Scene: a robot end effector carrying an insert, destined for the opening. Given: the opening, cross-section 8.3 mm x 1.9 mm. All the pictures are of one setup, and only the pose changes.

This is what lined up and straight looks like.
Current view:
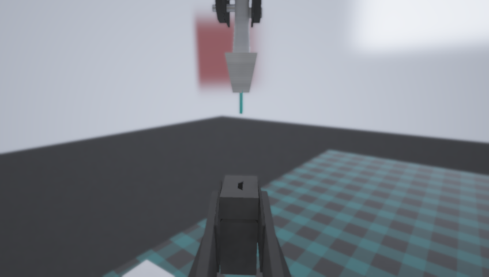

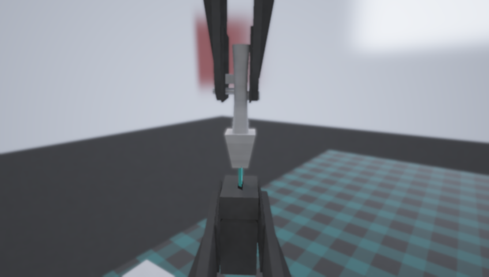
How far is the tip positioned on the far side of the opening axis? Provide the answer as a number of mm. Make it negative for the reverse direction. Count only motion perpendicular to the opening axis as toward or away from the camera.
-0.1

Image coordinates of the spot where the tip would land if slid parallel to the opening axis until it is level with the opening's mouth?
(240, 185)

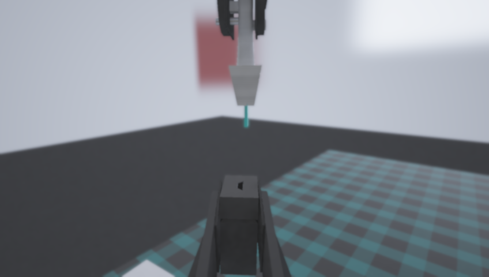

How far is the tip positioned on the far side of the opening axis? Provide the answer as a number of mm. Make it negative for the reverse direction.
-2.9

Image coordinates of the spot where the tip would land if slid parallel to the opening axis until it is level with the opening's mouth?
(245, 188)

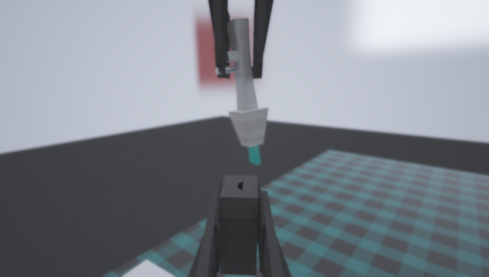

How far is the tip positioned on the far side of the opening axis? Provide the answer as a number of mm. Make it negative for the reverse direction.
0.4

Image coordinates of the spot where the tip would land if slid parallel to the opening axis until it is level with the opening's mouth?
(253, 185)

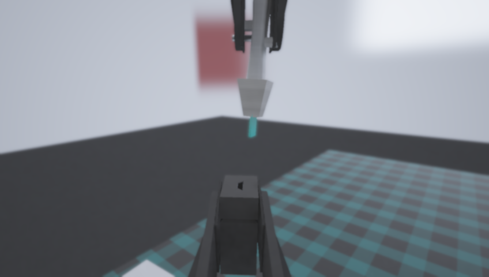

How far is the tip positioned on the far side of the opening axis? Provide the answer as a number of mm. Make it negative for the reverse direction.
0.6

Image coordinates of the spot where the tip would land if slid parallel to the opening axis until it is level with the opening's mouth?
(250, 184)

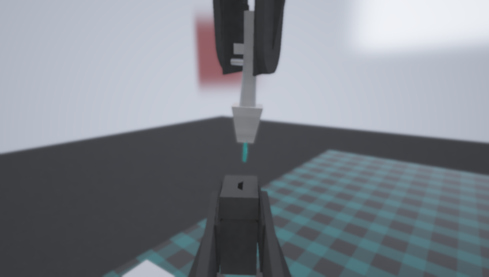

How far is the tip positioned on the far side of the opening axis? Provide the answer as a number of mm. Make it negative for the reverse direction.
-0.1

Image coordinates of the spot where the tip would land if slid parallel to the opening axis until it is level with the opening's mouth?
(244, 185)

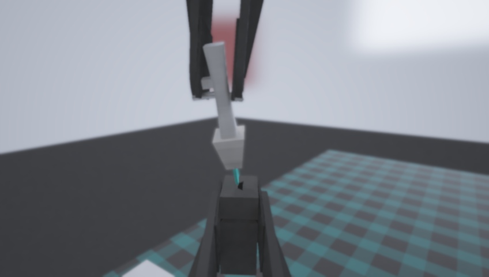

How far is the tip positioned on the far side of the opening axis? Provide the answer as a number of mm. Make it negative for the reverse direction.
0.8

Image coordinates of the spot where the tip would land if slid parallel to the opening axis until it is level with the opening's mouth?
(237, 184)

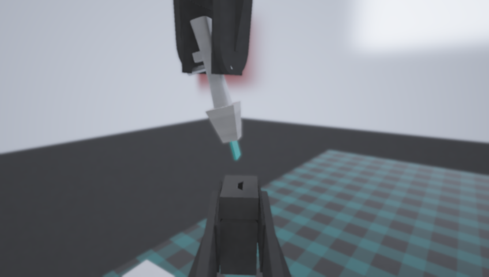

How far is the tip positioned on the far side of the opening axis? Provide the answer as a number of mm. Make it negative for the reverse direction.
1.4

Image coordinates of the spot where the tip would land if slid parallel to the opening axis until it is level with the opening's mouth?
(237, 183)
